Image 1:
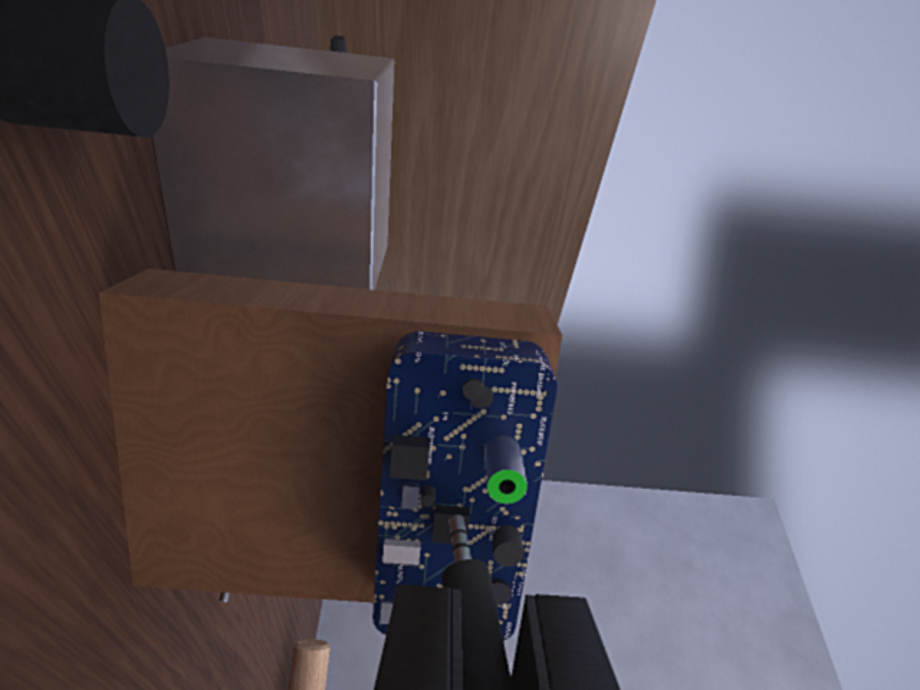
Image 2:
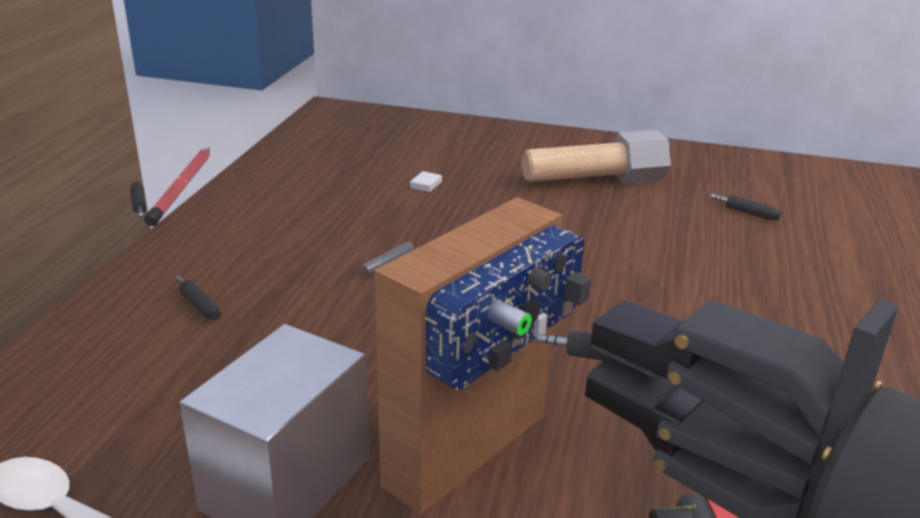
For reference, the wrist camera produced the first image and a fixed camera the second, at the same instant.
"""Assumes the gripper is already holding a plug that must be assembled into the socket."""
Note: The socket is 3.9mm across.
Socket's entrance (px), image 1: [507, 486]
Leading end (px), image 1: [456, 518]
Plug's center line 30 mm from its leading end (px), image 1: [478, 650]
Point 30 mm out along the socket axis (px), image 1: [521, 585]
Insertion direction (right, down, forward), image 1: [-0.01, -0.35, 0.94]
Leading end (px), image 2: [537, 337]
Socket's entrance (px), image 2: [524, 324]
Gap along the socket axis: 0.5 mm
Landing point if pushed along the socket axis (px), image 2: [536, 337]
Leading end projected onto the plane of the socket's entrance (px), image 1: [456, 516]
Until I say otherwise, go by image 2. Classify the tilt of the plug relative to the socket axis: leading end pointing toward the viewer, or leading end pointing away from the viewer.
Toward
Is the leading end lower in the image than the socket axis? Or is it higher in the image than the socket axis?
Lower
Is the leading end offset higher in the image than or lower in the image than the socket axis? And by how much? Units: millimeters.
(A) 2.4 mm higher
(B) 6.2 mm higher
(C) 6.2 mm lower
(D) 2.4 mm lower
D
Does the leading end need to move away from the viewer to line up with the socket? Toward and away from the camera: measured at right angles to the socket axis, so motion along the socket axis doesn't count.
No
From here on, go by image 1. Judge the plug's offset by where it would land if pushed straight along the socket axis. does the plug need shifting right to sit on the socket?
yes
